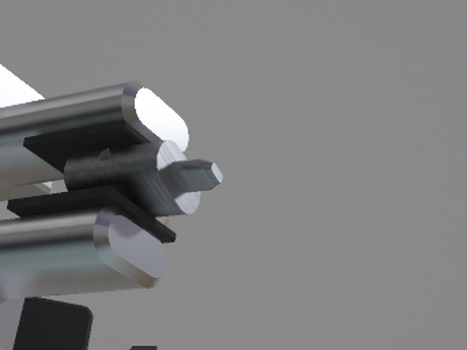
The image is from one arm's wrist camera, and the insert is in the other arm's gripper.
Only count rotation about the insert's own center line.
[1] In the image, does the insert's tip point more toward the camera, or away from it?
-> toward

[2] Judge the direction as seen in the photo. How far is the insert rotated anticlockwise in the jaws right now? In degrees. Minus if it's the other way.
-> -17

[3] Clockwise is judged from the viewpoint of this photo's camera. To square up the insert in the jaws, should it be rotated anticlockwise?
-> yes

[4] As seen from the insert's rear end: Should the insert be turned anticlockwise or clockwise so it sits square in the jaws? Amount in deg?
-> clockwise, 17 degrees

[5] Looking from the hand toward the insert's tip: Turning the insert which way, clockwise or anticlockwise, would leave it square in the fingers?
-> clockwise
